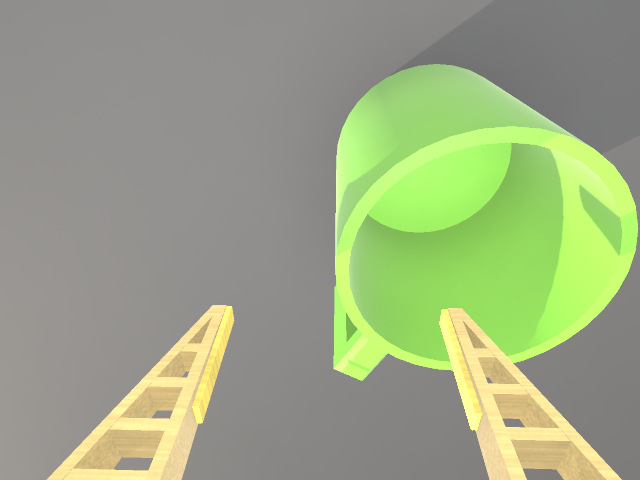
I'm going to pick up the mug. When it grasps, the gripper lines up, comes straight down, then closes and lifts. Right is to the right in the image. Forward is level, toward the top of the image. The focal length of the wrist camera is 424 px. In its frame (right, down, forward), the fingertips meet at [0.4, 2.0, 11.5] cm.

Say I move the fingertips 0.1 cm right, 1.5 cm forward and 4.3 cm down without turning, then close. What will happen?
It's held firmly, and lifts cleanly.
